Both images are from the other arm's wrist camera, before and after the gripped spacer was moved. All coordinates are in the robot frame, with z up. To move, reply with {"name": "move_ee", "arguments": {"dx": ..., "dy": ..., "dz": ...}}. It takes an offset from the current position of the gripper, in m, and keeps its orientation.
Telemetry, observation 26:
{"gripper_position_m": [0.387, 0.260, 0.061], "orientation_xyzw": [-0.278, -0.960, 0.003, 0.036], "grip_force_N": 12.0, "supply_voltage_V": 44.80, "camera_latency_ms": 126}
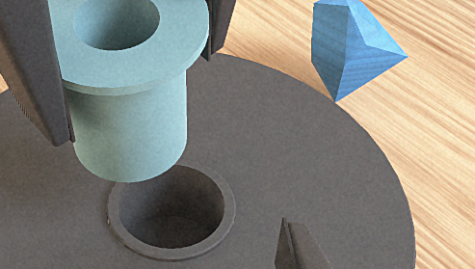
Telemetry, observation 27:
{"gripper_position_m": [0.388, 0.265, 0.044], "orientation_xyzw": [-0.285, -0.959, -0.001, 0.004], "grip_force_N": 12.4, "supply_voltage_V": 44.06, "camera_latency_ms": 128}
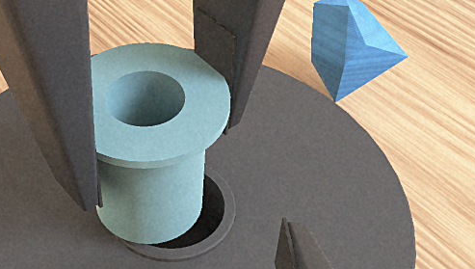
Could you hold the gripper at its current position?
{"name": "move_ee", "arguments": {"dx": 0.000, "dy": 0.000, "dz": 0.000}}
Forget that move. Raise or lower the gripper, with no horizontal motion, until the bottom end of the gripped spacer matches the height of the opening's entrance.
{"name": "move_ee", "arguments": {"dx": 0.000, "dy": 0.000, "dz": -0.001}}
